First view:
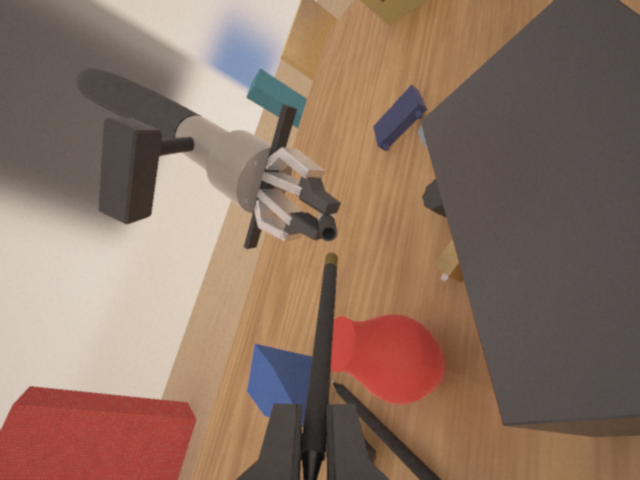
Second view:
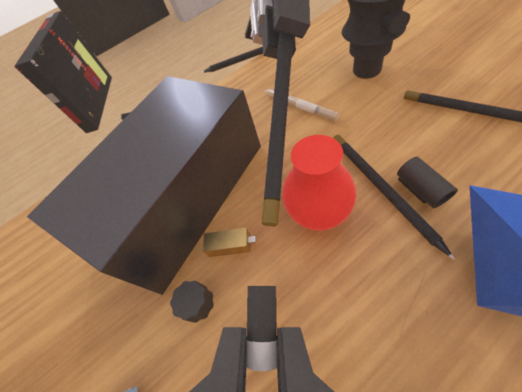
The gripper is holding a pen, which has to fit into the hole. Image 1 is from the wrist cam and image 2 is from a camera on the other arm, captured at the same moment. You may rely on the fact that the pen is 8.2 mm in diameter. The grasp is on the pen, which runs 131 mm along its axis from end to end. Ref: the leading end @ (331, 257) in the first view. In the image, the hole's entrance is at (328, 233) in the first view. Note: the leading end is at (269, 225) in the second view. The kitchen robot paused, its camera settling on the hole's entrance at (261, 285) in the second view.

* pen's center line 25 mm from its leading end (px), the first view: (329, 280)
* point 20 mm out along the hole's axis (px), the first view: (330, 246)
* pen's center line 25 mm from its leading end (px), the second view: (273, 176)
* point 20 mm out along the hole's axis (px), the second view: (261, 241)
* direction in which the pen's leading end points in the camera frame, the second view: [-0.09, 0.97, -0.22]
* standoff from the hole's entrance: 2.8 cm
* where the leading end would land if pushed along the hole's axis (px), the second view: (270, 285)
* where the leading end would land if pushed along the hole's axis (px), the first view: (328, 238)

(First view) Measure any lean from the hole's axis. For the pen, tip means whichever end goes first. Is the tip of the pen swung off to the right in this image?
Yes.

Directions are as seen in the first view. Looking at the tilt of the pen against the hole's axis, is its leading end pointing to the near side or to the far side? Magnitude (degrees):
near side, 2°

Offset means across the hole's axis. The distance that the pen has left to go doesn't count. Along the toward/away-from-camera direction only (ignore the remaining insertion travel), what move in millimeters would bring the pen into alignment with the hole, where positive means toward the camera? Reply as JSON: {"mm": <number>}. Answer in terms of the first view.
{"mm": 4}

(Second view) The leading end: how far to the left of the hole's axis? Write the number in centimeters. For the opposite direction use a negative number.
-0.4

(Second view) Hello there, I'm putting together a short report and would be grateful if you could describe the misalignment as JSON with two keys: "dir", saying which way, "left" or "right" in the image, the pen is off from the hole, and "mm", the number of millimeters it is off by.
{"dir": "right", "mm": 4}
